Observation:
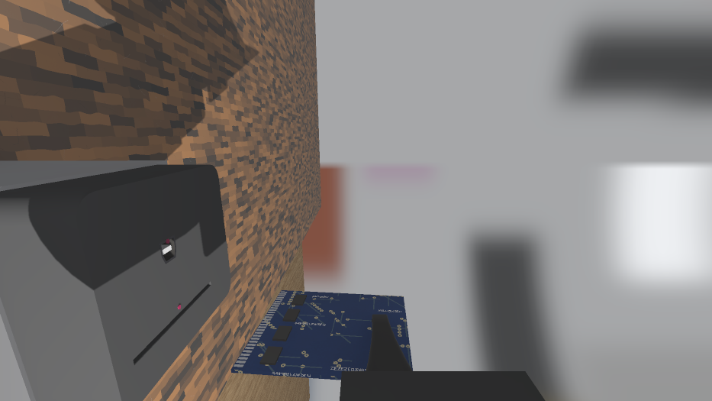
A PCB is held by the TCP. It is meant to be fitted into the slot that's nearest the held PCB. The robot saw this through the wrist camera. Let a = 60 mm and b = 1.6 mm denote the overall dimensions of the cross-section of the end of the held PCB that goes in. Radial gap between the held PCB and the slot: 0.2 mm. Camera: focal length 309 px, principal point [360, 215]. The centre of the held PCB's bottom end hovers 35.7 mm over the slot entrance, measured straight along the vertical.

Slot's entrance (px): [180, 314]
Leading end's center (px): [261, 323]
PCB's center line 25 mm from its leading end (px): [313, 326]
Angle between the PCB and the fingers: 86.1 deg
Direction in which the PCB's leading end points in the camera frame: [-1.00, -0.03, 0.06]
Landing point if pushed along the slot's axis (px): [184, 323]
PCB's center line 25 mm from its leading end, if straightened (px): [314, 323]
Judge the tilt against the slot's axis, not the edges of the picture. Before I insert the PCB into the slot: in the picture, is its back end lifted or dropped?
Dropped
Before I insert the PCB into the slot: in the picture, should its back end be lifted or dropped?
Lifted
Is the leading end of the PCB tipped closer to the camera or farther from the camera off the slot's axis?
Farther
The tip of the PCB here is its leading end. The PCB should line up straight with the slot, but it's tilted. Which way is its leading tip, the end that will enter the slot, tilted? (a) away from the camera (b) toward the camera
a
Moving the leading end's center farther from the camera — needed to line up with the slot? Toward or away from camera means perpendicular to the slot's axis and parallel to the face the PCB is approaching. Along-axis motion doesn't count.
No
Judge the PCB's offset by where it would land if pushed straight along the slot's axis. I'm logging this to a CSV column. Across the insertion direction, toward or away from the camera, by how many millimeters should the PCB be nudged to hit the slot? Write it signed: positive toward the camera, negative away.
5.1
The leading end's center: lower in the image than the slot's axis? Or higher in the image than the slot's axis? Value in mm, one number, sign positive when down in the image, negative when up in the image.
3.9
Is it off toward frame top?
No
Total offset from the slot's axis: 6.5 mm
